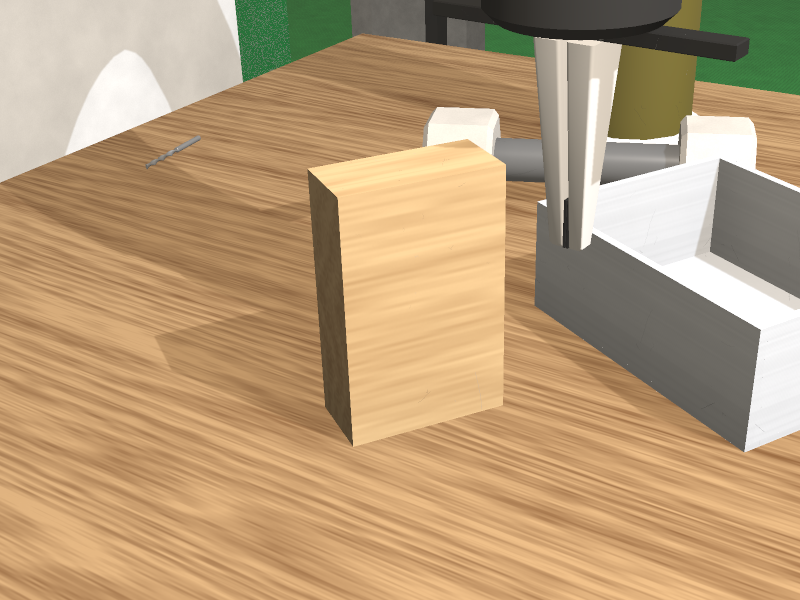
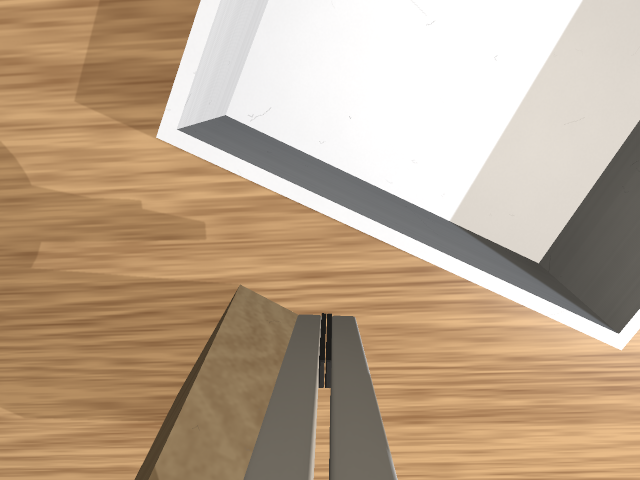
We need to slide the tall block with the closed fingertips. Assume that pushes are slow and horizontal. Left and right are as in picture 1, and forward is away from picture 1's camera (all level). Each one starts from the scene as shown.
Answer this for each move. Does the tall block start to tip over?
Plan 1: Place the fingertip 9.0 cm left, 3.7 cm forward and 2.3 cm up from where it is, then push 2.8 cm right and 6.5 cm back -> Yes.
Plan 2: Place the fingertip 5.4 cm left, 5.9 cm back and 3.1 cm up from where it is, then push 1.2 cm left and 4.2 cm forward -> Yes.
